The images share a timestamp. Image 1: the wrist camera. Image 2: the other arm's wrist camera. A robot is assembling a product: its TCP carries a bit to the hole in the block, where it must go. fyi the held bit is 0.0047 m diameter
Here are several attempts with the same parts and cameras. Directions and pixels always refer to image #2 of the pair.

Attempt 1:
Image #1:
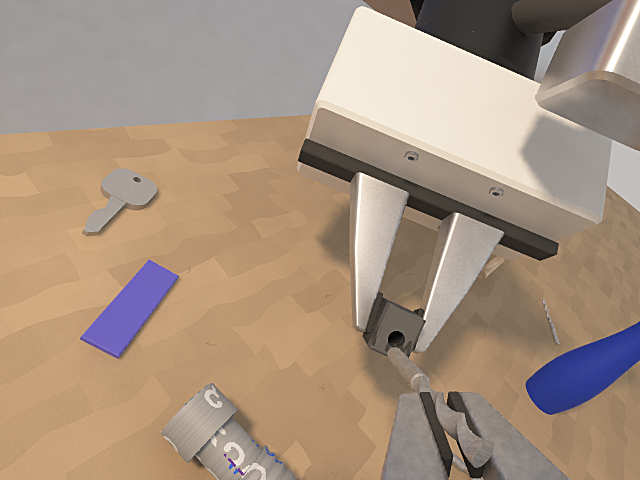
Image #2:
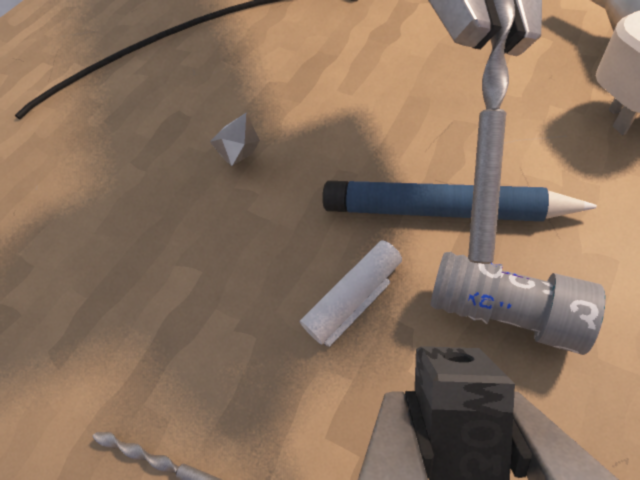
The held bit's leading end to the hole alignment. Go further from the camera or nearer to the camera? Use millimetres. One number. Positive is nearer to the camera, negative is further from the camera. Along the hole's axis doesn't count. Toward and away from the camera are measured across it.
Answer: 3
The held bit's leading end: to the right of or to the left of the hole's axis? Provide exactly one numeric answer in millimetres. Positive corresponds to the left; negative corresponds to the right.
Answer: -3
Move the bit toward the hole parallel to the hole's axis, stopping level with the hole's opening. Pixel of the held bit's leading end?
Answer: (476, 354)
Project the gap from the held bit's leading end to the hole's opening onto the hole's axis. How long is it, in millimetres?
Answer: 18 mm

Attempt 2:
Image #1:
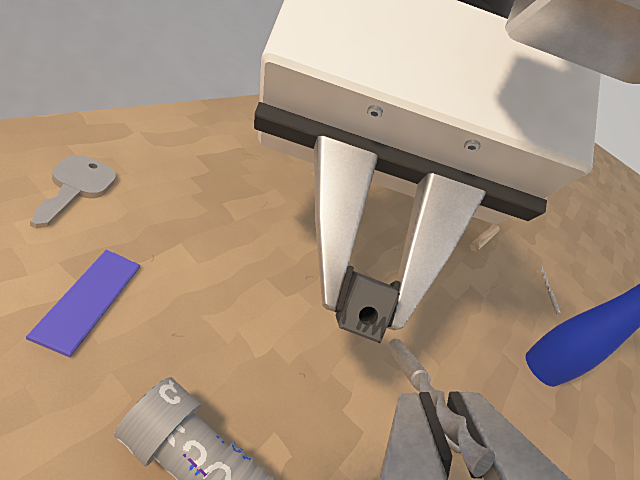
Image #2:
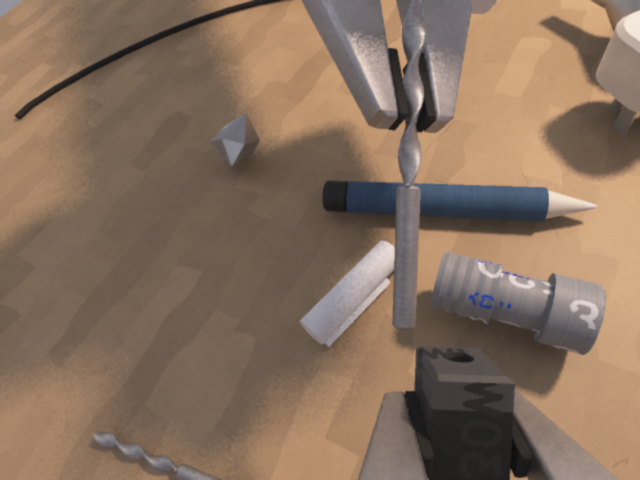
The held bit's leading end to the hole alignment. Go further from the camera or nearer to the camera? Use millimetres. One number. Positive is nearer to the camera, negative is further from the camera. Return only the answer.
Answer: 3
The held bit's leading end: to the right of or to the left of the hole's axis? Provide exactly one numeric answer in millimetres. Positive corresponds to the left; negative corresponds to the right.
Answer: 11
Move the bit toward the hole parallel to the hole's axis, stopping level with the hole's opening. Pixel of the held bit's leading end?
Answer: (403, 347)
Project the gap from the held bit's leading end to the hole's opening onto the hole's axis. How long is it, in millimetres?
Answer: 4 mm

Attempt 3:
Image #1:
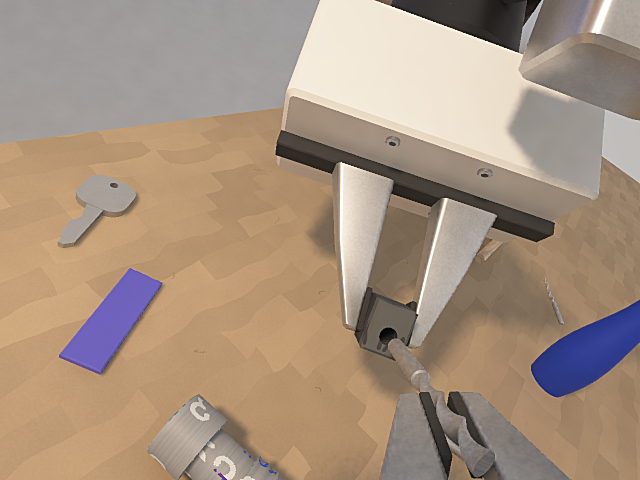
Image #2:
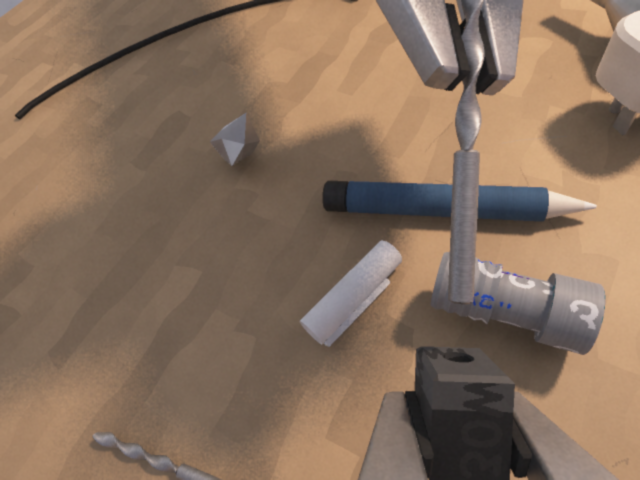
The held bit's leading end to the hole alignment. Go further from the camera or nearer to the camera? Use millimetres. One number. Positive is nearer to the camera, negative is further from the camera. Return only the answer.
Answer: 0
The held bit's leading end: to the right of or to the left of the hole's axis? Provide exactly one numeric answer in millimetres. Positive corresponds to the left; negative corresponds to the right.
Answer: 0
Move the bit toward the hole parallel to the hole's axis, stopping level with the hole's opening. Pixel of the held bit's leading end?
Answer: (458, 357)
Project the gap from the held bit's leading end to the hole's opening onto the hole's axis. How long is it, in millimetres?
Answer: 11 mm

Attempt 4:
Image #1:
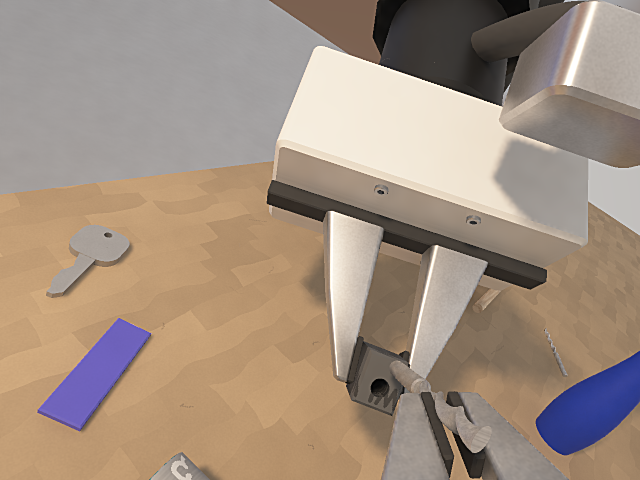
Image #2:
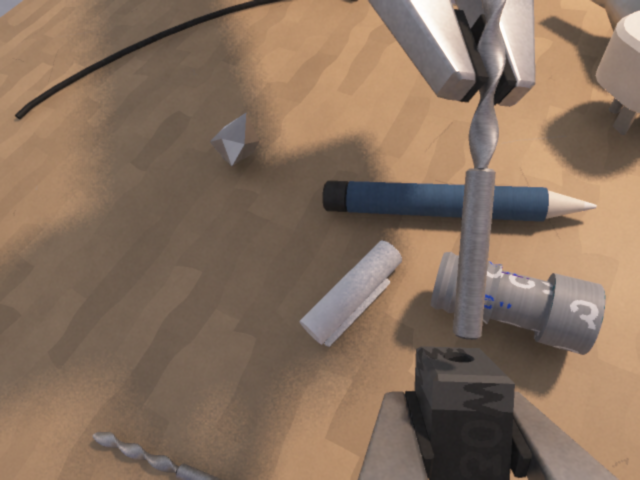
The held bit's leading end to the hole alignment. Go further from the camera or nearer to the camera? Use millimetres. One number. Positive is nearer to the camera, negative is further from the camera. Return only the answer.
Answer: -8
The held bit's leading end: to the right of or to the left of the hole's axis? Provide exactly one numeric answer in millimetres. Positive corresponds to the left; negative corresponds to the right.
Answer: -1
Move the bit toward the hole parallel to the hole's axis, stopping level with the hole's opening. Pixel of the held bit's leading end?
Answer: (465, 373)
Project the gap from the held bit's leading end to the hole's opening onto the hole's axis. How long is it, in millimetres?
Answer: 7 mm

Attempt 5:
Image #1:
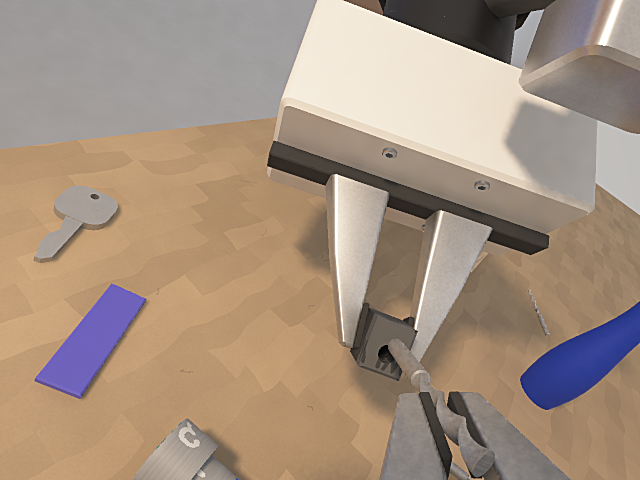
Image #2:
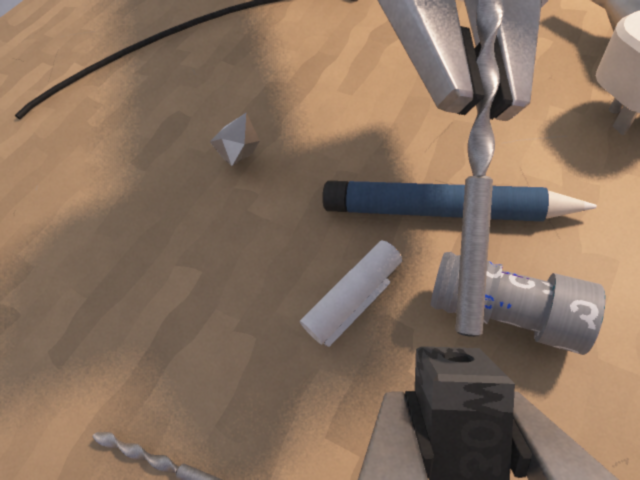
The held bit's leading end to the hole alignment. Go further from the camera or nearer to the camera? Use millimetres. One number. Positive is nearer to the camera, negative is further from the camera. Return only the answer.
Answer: -4
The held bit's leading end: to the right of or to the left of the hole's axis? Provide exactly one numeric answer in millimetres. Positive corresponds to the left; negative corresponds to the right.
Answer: -2
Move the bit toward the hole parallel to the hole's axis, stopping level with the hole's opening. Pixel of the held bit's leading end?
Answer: (467, 364)
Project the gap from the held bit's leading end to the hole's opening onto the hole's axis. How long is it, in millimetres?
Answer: 6 mm
